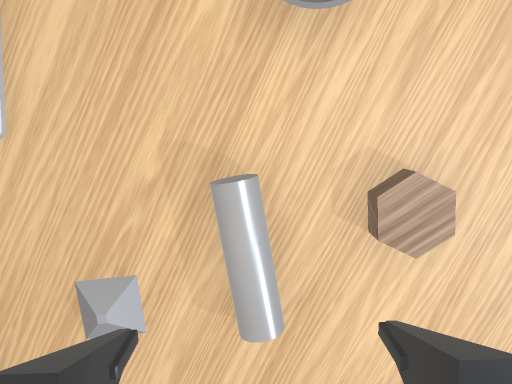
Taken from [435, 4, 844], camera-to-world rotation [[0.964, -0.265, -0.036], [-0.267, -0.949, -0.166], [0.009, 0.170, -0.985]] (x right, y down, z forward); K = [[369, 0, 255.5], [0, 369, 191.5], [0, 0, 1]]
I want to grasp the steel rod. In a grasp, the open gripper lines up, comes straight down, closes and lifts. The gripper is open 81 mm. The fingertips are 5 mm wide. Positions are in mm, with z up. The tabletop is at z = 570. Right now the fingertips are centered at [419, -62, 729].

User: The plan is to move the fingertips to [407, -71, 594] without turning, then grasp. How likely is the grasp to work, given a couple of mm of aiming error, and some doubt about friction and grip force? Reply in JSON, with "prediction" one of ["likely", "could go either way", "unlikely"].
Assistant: {"prediction": "could go either way"}
